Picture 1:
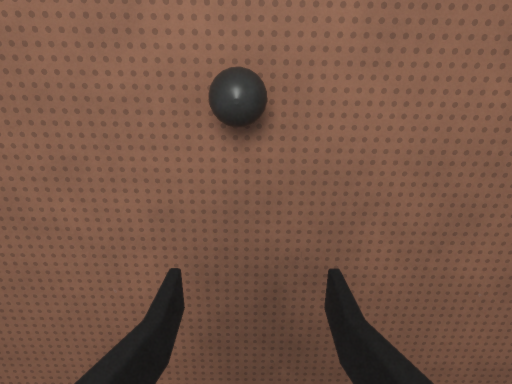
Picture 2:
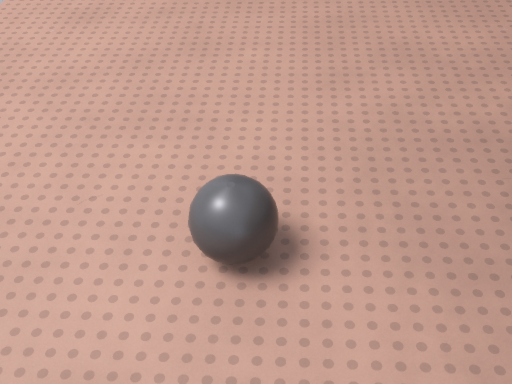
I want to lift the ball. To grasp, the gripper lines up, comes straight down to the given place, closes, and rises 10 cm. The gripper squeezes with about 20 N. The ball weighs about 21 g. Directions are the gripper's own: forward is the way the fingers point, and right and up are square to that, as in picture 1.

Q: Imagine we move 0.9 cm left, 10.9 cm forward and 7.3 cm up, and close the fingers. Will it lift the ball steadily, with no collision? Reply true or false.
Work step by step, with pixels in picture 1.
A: Open fingertips: (194, 96) and (288, 96)
Their height above the table: 2.5 cm
Way in: clear.
The fingers overlap it by 1.6 cm from their tips.
Width at the pads: 3.8 cm
Once gripped, the pads press on it about 10° from head-on.
Weight: about 21 g
Center of mass: (238, 97), 0.1 cm horizontally from the middle of where it's gripped
The pads can hold that.
Answer: true

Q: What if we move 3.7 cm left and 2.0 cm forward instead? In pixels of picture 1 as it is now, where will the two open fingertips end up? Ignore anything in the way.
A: (117, 263) and (244, 263)

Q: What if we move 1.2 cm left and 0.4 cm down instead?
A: (157, 297) and (298, 297)

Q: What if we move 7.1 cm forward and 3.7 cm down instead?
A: (208, 266) and (300, 266)

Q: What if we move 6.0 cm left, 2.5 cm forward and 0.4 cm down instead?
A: (79, 264) and (201, 264)

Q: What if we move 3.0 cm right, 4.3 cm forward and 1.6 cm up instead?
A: (251, 215) and (367, 215)

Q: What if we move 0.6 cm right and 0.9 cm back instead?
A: (191, 303) and (343, 303)

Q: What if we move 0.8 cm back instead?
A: (178, 302) and (330, 302)

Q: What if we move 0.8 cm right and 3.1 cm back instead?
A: (187, 345) and (365, 346)
